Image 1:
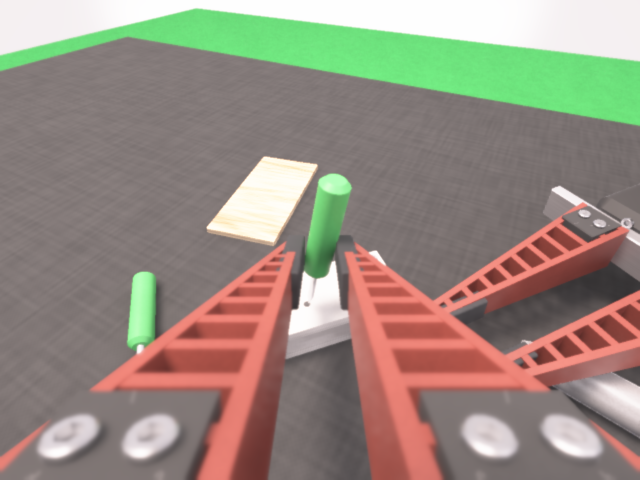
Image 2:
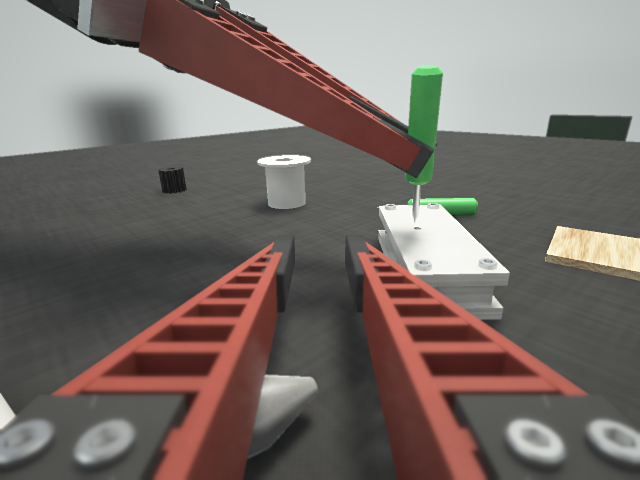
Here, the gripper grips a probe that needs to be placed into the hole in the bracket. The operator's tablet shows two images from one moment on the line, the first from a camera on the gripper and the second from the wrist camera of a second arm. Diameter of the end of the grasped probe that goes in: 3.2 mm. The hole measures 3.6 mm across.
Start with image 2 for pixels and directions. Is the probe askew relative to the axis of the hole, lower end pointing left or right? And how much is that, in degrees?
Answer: 1 degree left
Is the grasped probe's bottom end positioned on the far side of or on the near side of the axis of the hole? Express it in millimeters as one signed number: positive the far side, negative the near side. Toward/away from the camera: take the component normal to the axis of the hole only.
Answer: -0.9
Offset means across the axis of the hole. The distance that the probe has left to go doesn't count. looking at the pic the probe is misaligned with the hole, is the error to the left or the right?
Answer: to the left
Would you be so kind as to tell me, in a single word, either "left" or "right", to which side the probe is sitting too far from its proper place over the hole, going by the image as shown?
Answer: left
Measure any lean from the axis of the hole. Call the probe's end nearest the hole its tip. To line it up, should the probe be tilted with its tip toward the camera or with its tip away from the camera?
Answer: Tilt it 9° with its tip toward the camera.
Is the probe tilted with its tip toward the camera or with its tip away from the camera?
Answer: It's tilted 9° with its tip away from the camera.
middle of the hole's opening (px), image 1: (306, 304)
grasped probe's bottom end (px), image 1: (309, 302)
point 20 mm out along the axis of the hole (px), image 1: (305, 275)
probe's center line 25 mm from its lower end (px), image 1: (317, 264)
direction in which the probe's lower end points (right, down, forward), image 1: [-0.16, 0.75, 0.65]
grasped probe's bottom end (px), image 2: (414, 223)
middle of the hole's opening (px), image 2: (417, 228)
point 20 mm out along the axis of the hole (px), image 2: (420, 186)
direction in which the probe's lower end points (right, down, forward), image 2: [0.06, 0.85, 0.52]
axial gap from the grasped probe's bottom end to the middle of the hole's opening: 2.9 mm
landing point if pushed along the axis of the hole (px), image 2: (414, 228)
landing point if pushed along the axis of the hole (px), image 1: (309, 306)
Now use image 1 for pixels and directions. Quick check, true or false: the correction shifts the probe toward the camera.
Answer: False
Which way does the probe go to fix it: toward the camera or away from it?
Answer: Away from the camera, 1.4 mm.
